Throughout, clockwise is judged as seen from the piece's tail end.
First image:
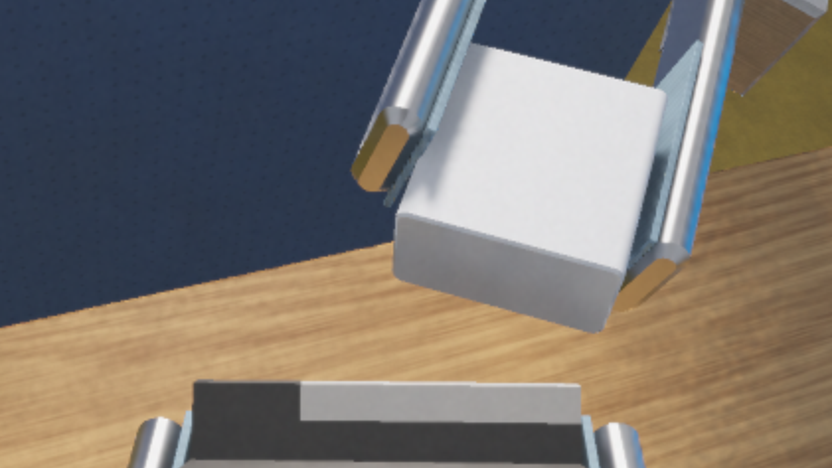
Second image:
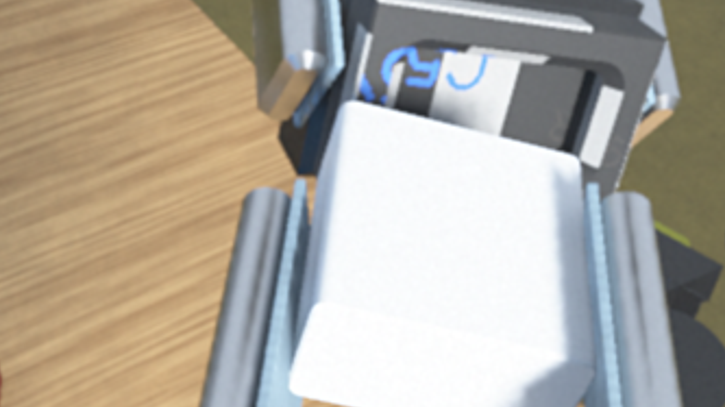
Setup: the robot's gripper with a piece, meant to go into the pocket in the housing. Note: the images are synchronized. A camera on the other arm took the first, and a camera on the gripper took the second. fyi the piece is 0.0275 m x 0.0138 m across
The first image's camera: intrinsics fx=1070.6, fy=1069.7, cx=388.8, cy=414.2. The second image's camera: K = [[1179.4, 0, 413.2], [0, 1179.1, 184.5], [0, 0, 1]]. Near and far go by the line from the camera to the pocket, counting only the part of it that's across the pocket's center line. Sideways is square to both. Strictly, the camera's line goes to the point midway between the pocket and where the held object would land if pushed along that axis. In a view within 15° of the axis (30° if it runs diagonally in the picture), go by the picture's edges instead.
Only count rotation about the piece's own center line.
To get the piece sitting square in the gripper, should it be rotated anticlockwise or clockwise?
anticlockwise
